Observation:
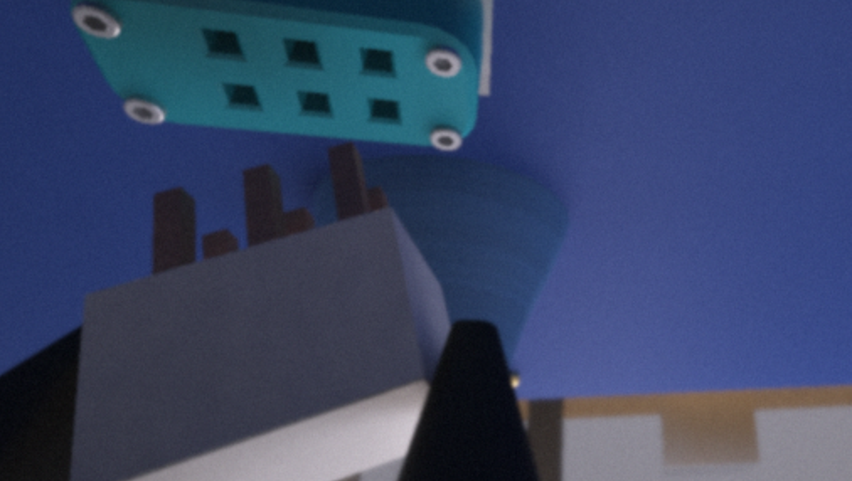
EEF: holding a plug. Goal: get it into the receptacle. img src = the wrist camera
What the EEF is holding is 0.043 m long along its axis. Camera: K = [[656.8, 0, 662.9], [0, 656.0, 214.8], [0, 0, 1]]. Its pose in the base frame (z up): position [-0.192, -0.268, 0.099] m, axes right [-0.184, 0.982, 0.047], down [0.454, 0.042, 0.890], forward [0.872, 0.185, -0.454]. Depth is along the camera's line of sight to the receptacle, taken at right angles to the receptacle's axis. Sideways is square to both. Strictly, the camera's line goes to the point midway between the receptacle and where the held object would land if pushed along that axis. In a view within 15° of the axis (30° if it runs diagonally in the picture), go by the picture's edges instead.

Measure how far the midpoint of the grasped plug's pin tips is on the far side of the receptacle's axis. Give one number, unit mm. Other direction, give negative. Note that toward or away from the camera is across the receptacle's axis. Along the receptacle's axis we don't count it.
1.1
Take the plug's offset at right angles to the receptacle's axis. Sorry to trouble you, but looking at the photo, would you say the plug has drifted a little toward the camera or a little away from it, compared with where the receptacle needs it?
away
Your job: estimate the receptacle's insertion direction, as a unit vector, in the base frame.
[0.16, -0.01, -0.99]
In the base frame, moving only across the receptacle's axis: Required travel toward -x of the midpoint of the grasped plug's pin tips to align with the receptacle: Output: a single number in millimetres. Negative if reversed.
1.7
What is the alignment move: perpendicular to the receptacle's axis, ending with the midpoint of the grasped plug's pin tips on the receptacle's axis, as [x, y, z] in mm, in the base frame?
[-1.7, -1.1, -0.3]
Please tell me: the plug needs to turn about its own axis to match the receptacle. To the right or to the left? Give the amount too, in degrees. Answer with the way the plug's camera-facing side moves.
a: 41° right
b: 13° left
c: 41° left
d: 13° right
d
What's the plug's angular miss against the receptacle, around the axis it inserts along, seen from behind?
13 degrees counterclockwise
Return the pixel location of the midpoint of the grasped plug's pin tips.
x=280, y=195
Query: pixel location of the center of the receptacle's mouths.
x=306, y=80
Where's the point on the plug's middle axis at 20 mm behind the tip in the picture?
x=291, y=305
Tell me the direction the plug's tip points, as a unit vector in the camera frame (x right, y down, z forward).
[-0.36, -0.80, 0.48]
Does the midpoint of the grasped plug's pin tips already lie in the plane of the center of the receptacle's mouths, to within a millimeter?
no
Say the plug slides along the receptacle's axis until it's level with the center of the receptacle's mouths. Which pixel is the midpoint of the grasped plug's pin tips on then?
x=315, y=88
